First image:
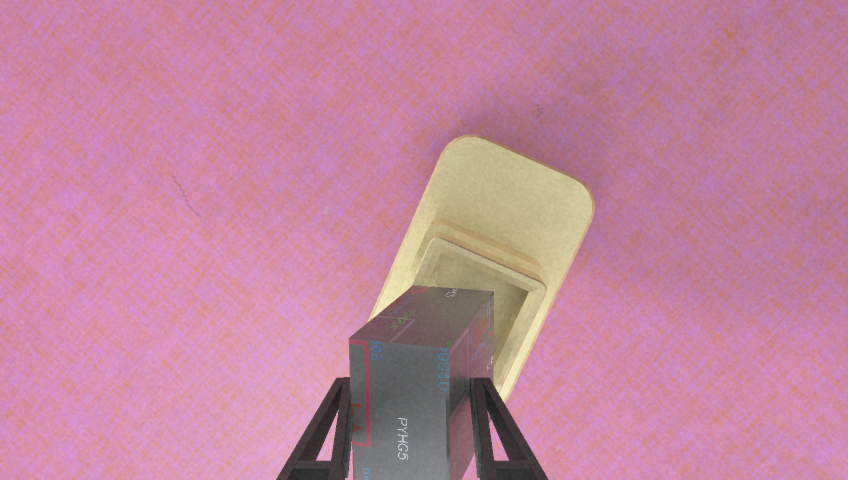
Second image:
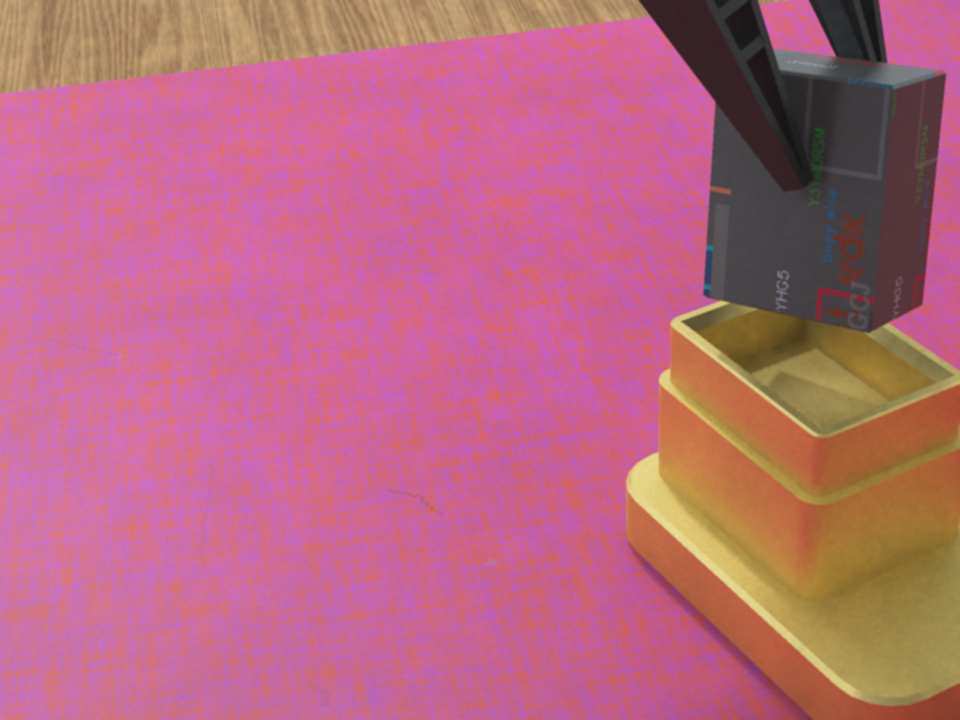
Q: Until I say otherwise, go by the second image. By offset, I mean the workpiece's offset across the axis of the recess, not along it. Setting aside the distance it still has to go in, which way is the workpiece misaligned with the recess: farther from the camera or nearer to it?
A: Farther
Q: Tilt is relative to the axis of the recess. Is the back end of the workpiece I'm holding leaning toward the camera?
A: No.
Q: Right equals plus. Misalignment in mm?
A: -0.8 mm
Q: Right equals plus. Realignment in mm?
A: 0.8 mm
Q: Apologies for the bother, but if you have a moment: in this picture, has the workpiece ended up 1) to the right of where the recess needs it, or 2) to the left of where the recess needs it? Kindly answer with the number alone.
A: 2
